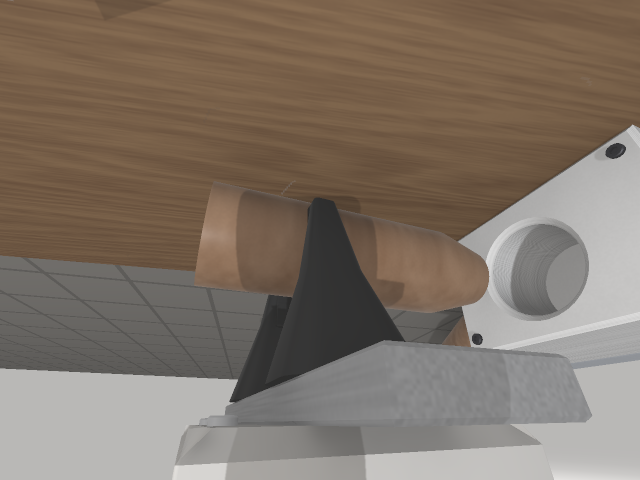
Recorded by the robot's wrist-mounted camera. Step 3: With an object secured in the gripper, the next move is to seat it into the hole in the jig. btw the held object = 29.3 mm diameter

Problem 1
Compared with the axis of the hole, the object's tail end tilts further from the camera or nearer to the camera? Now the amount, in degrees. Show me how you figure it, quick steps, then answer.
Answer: If it were straight, the object would be seen about 46° from end-on
It's seen about 45° from end-on
Its tail end leans 46 - 45 = 1° nearer to the camera, so its tip points further from the camera
Answer: 1° nearer
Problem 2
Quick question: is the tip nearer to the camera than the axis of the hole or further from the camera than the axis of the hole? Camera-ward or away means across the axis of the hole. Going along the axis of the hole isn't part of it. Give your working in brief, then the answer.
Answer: Tip at (466, 277), hole at (528, 267)
Gap along the axis ≈ 7.9 mm
Pushed straight in, it lands at (482, 281)
Its miss has a component of 41.1 px further from the camera
Scale that way ≈ 2.48 px/mm
Offset = 41.1 / 2.48 = 16.6 mm
Answer: further
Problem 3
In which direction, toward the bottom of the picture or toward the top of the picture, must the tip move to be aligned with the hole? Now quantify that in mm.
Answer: 8.3 mm up
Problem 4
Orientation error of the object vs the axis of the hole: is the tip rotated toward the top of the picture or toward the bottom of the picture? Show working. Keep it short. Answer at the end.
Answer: Tip at (466, 277)
50 mm back along its center line: (346, 257)
If it were straight, that would be at (346, 252)
The difference has a component of 4.9 px toward the bottom of the picture
At about 3.06 px/mm, that's 4.9 / 3.06 = 1.6 mm
Its tail end leans asin(1.6 / 50) = 2° that way, so its tip points toward the top of the picture
Answer: up
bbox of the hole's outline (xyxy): [489, 222, 580, 314]
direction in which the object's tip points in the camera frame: [0.93, 0.17, 0.31]
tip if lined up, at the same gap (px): (510, 263)
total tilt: 2°
